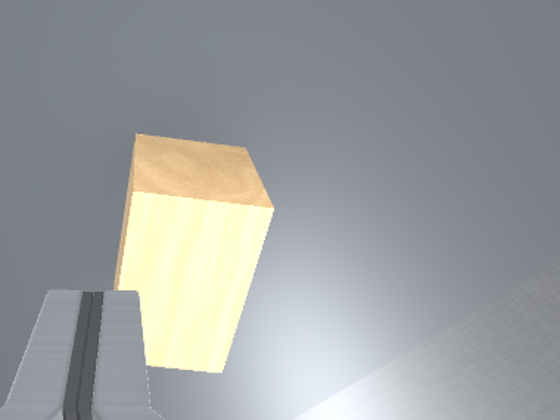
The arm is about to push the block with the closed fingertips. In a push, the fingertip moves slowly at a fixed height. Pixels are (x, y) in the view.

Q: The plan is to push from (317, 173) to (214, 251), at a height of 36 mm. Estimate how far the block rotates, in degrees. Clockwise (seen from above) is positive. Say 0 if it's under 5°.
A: -18
